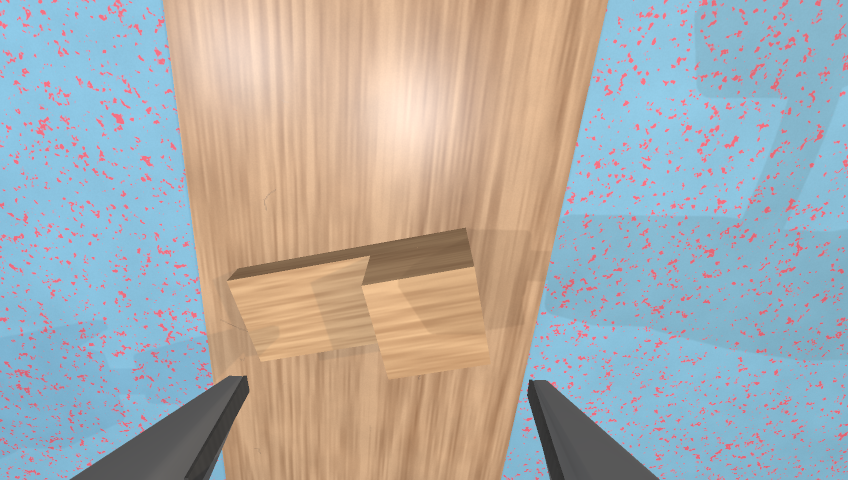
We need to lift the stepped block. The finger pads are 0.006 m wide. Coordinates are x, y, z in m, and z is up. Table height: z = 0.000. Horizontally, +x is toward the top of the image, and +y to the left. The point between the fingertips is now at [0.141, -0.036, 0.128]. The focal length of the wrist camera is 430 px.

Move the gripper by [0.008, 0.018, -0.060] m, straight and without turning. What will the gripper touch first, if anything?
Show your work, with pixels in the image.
Path of the gripper's tip: [388, 385] to [355, 264]
Height above the table: 0.128 m to 0.068 m
Nothing is in the way.
Answer: Nothing

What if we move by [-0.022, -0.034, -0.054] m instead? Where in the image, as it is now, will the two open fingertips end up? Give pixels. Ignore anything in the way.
[387, 334] and [576, 337]

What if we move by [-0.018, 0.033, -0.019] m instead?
[181, 384] and [413, 387]
